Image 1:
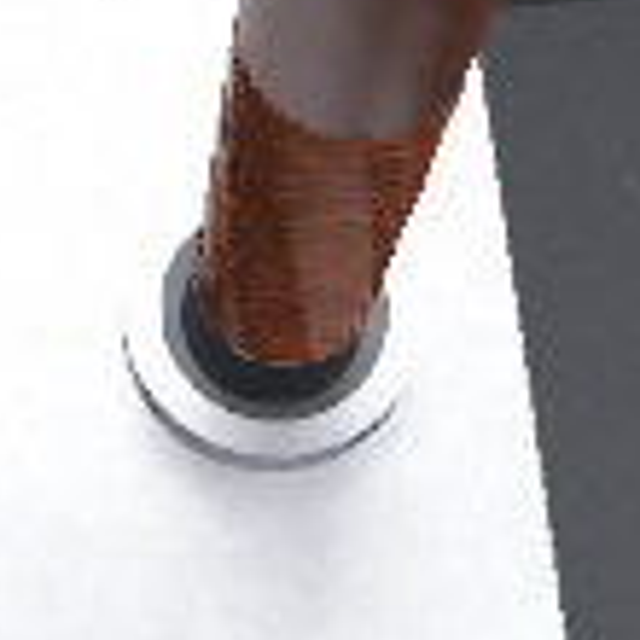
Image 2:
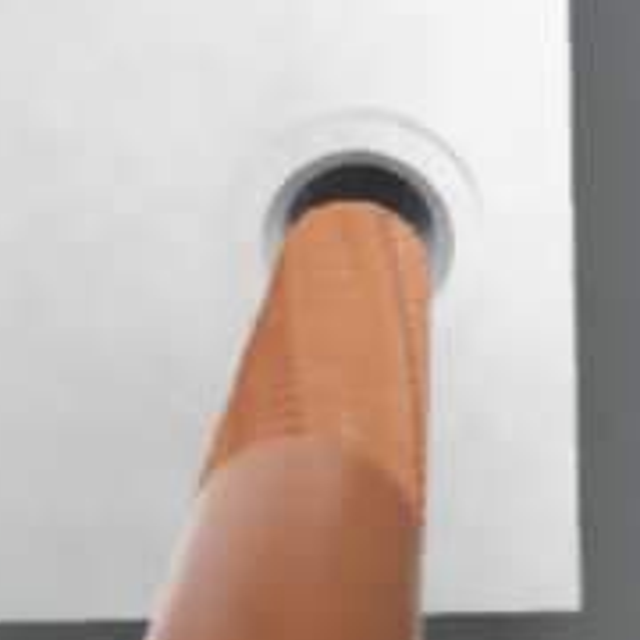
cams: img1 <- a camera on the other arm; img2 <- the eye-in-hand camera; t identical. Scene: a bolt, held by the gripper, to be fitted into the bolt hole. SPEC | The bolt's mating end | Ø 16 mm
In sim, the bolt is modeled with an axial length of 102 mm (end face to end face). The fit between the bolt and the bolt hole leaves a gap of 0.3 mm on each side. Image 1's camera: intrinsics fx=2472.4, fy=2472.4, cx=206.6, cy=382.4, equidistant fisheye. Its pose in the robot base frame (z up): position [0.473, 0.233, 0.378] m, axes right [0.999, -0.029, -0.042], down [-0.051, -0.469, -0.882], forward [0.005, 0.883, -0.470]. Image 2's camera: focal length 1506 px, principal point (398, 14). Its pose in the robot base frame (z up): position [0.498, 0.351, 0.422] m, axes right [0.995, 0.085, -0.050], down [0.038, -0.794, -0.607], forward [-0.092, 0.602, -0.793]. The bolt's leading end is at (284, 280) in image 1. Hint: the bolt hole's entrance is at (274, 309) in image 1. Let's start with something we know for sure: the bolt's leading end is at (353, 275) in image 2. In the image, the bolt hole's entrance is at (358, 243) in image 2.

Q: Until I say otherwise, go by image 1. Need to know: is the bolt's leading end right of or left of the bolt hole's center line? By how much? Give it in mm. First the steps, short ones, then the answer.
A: Leading end at (284, 280), bolt hole at (274, 309)
Gap along the axis ≈ 9.1 mm
Pushed straight in, it lands at (275, 311)
Its miss has a component of 1.0 px right
Scale that way ≈ 11.37 px/mm
Offset = 1.0 / 11.37 = 0.1 mm
=> Right, 0.1 mm
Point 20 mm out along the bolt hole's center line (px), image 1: (295, 237)
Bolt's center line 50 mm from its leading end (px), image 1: (351, 47)
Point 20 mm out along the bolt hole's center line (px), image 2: (345, 312)
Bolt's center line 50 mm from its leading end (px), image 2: (308, 525)
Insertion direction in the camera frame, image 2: [0.03, -0.17, 0.98]
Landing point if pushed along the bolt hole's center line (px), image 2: (358, 245)
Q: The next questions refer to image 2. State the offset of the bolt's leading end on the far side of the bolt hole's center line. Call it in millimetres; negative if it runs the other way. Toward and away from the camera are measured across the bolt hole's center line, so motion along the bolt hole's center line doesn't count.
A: 0.2
